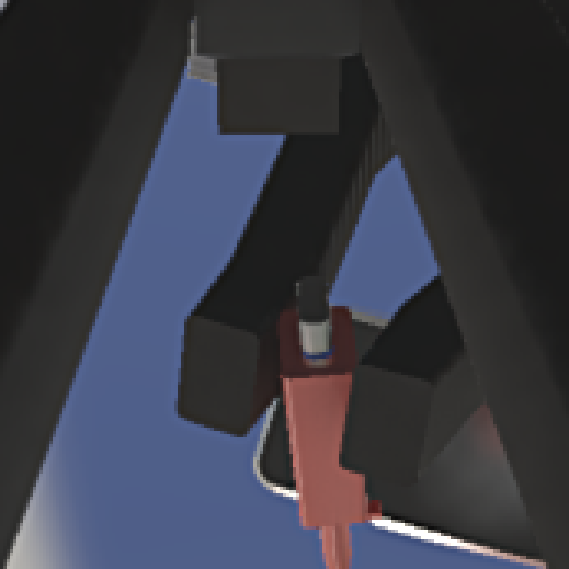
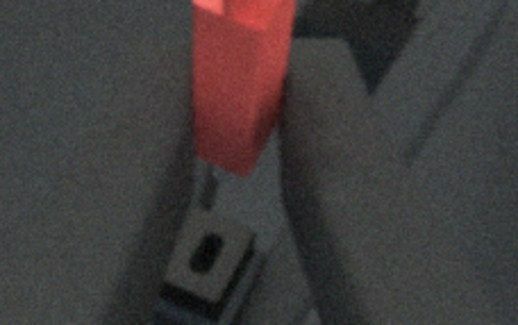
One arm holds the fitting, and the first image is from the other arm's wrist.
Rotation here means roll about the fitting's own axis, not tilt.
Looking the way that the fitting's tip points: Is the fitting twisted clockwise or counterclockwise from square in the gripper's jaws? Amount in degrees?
26 degrees clockwise
